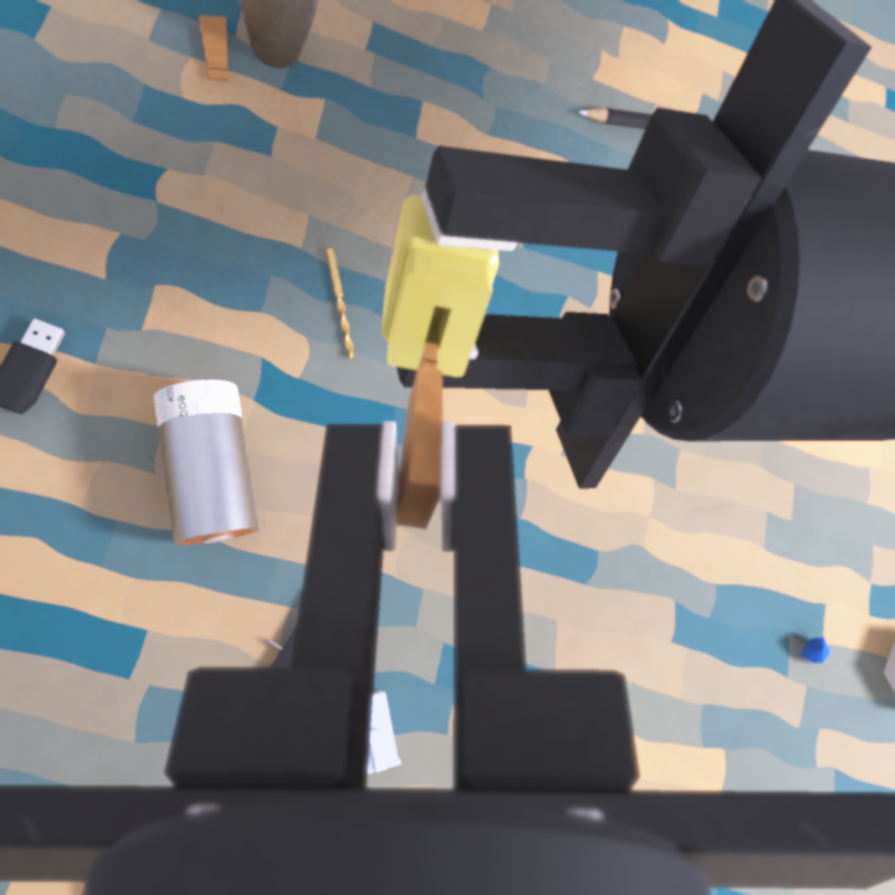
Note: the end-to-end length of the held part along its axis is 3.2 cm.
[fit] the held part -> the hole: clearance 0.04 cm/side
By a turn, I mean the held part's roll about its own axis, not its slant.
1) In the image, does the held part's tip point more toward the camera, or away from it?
Away
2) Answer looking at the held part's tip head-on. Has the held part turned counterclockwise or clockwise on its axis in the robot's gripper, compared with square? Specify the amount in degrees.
Counterclockwise, 14°
